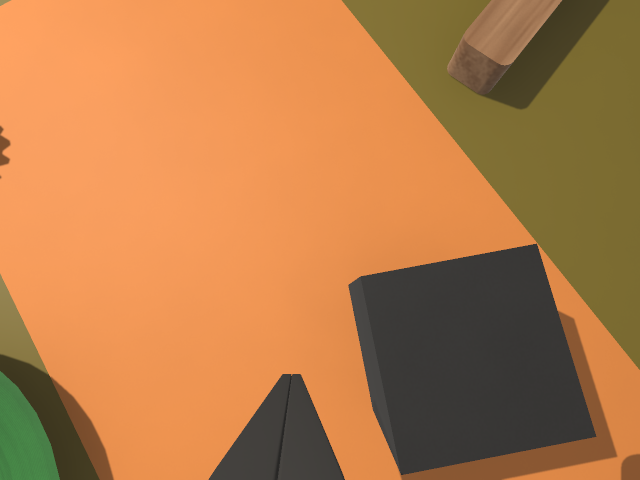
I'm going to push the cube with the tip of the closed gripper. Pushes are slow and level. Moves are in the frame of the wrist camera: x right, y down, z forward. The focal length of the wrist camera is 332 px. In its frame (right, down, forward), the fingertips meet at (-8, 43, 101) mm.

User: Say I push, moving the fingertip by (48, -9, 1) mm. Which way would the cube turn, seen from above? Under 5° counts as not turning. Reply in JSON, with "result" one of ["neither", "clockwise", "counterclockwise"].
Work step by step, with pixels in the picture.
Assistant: The push goes from (292, 381) to (448, 351).
In the picture, it goes mostly right.
The center of mass is at (440, 341). Projected to the push's height, it's at (463, 349).
The push's line passes through the center of mass.
Pushing right, through the center of mass, slides it with almost no turn.
Answer: {"result": "neither"}

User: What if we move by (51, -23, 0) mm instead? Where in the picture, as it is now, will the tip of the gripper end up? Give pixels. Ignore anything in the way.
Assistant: (461, 306)

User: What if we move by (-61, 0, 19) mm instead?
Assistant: (126, 360)

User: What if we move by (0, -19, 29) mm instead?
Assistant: (298, 300)
